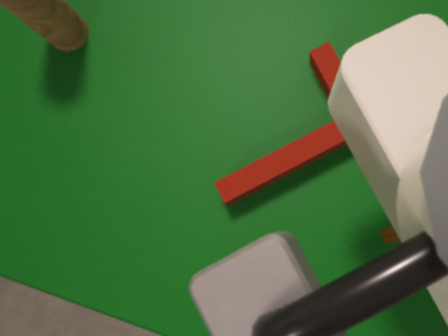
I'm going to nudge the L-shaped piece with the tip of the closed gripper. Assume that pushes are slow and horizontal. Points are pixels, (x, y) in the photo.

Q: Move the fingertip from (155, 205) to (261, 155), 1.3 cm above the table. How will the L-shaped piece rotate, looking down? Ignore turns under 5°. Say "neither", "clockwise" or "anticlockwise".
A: neither
